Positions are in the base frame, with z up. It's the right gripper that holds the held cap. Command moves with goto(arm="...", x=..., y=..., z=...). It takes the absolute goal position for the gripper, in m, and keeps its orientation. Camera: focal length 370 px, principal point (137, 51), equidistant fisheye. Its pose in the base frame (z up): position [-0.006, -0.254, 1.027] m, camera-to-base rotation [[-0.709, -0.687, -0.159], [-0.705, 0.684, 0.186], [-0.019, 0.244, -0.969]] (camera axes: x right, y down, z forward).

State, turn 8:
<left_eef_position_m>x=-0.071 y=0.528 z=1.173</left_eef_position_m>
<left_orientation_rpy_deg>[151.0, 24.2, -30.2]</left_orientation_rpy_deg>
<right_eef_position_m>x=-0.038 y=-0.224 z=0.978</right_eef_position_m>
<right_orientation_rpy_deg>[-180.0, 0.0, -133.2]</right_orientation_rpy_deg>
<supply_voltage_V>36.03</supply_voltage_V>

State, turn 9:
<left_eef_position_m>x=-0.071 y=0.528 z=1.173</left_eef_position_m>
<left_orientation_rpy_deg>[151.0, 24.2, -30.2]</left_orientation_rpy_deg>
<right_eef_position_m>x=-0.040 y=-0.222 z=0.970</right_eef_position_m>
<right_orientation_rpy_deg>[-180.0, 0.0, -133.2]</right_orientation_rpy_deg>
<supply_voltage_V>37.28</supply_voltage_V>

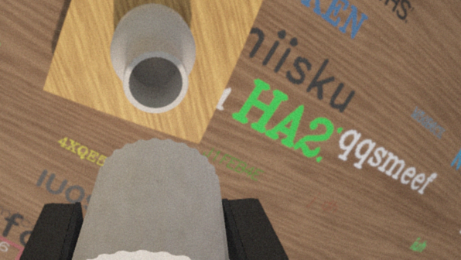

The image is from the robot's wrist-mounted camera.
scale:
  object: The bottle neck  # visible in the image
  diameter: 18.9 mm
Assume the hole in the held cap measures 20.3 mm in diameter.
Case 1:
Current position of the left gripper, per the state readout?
x=-0.071 y=0.528 z=1.173
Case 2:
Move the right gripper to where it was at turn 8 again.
goto(arm="right", x=-0.038, y=-0.224, z=0.978)
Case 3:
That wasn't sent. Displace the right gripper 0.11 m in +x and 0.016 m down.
goto(arm="right", x=0.070, y=-0.222, z=0.954)
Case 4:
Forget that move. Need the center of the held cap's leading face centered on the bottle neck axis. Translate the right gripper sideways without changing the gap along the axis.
goto(arm="right", x=-0.032, y=-0.231, z=0.970)
